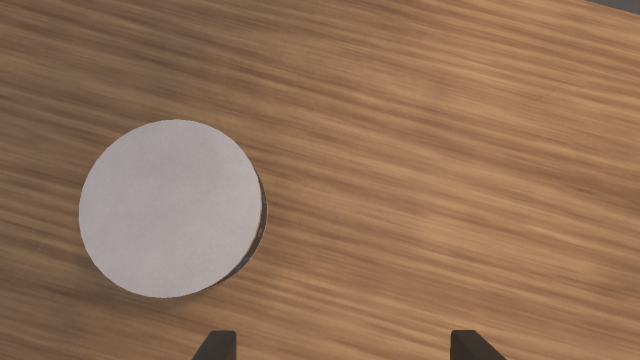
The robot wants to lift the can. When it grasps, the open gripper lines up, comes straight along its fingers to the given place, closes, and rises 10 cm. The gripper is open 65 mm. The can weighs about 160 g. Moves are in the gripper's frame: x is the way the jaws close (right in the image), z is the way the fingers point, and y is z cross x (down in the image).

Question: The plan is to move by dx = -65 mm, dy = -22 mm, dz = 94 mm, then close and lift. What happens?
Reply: A finger hits the can on the way in.
